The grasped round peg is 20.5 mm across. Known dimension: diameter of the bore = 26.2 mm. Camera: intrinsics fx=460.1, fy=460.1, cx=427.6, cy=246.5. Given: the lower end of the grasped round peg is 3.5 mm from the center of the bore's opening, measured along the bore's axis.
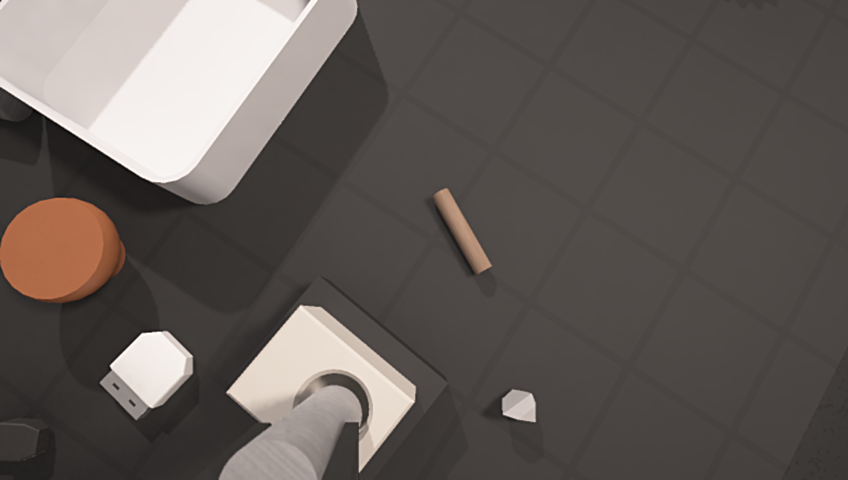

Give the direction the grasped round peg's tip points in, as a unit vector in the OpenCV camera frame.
[-0.02, 0.14, 0.99]
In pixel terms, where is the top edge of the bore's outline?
(333, 373)
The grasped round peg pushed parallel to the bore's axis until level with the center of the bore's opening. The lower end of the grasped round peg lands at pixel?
(334, 413)
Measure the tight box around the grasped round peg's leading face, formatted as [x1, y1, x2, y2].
[303, 385, 361, 445]
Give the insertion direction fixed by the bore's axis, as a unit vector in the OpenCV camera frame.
[-0.01, 0.15, 0.99]
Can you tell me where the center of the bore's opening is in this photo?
(332, 410)
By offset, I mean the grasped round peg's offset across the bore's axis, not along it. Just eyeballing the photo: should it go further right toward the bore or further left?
It should go further left.
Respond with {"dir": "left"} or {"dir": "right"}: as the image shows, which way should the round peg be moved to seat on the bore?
{"dir": "left"}
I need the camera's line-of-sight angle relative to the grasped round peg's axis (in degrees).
15.5
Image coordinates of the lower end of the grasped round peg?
(332, 415)
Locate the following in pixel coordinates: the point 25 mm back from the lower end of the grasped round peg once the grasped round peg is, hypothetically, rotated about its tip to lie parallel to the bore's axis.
(317, 433)
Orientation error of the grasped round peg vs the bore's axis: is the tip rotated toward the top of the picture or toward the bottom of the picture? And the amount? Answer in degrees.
0.4° up
